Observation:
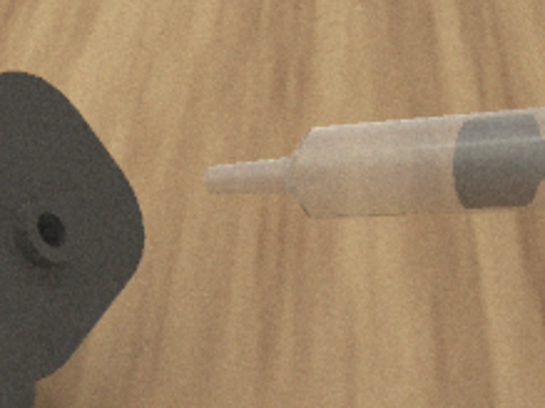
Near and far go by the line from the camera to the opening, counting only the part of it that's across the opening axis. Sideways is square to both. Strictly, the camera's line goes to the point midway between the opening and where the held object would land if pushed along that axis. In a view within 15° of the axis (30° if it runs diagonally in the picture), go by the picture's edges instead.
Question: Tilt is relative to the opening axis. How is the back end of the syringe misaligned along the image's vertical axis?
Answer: Tilted down
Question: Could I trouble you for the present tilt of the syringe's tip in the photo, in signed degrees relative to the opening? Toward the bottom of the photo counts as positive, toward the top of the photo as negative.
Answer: -21°
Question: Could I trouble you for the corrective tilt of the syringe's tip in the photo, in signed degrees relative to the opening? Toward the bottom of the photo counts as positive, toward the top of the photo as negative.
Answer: +21°
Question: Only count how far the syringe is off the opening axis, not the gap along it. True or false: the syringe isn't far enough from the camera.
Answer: False
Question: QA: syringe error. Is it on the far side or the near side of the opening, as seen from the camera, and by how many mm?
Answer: Far side, 6.8 mm
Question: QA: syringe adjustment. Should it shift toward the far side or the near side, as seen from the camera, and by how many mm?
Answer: Near side, 6.8 mm
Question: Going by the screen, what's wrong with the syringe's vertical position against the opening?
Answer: It's low
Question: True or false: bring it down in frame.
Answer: False
